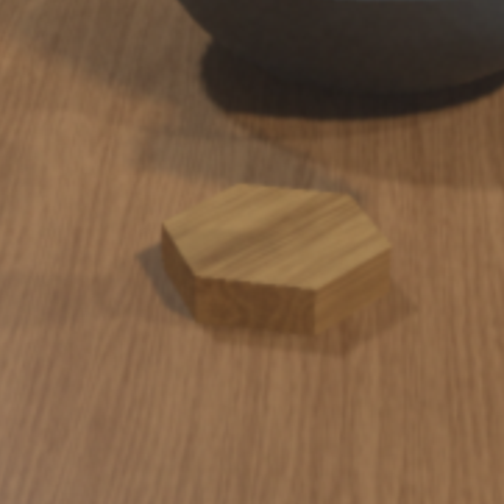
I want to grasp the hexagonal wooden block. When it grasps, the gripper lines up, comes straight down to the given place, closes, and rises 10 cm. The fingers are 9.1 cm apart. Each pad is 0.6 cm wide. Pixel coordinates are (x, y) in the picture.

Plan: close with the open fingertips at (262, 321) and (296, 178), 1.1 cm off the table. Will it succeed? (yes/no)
yes
